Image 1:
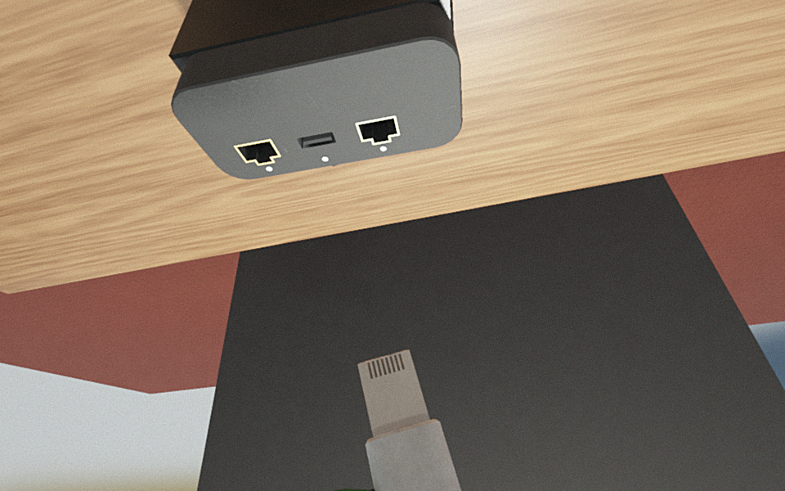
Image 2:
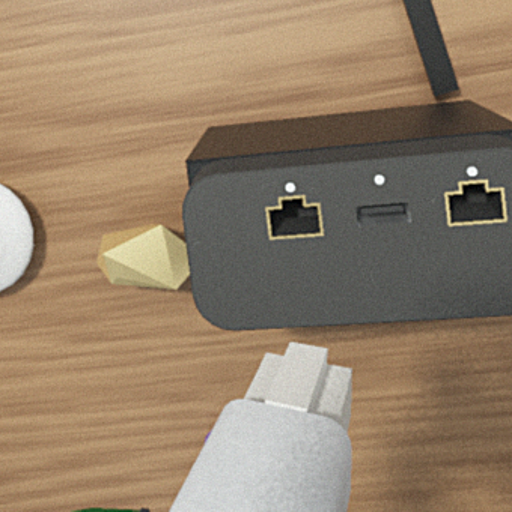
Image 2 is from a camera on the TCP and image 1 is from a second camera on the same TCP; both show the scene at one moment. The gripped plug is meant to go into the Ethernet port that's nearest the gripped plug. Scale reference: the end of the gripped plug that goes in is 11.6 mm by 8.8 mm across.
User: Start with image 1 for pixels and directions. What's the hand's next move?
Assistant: Swing the gripped plug's back end 11.9 deg left and 2.2 deg away from the camera, pivoting on its leading end. Roll it 7.8 deg counterclockwise, as seen from its back end. Shift the gripped plug 1 mm right. Then slide it straight in.
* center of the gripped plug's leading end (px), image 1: (384, 360)
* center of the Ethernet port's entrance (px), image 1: (378, 129)
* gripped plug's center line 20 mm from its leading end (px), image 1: (409, 458)
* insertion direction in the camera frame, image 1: [-0.05, -0.85, 0.52]
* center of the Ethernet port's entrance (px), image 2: (294, 221)
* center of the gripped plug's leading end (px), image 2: (308, 382)
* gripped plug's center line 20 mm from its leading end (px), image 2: (274, 478)
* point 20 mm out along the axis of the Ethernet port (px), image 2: (295, 249)
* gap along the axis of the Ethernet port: 74 mm
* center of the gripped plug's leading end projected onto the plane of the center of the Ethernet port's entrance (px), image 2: (299, 220)
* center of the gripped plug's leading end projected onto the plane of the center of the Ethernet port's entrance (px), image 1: (374, 130)
